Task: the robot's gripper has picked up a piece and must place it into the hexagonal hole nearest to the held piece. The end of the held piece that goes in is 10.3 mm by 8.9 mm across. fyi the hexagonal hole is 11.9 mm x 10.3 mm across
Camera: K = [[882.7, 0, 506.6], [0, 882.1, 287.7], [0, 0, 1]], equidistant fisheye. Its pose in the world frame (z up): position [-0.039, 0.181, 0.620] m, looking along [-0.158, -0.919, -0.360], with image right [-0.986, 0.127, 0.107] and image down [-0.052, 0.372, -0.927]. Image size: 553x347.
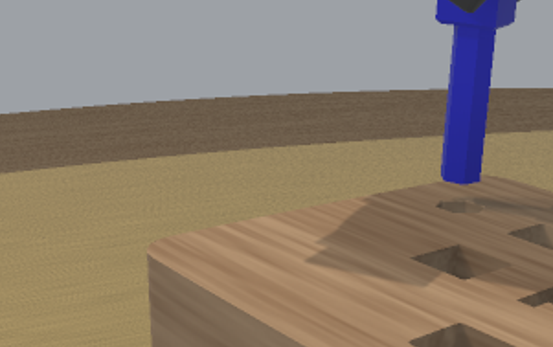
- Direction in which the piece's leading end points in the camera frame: [-0.11, 0.90, 0.42]
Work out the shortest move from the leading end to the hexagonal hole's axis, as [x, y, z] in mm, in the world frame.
[-0.2, 5.0, 0.0]
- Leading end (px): (460, 178)
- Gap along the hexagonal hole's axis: 6 mm
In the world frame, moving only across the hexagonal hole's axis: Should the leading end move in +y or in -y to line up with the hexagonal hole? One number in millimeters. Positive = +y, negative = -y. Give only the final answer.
5
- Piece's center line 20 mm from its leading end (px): (467, 98)
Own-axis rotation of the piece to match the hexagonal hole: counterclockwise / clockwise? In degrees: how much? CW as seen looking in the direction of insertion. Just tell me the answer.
Clockwise, 22°
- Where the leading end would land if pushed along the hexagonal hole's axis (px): (457, 200)
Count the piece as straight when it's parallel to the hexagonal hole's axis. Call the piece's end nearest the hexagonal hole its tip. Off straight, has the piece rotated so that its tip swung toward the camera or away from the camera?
Away from the camera
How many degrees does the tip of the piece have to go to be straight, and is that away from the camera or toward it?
4°, toward the camera
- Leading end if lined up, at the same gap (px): (462, 183)
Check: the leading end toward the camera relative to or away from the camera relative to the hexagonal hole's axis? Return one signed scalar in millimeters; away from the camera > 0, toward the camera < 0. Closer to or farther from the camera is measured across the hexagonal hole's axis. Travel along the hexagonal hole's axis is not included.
5
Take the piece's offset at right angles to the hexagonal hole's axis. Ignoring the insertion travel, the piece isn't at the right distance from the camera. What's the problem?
It's too far from the camera.
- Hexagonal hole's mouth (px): (460, 206)
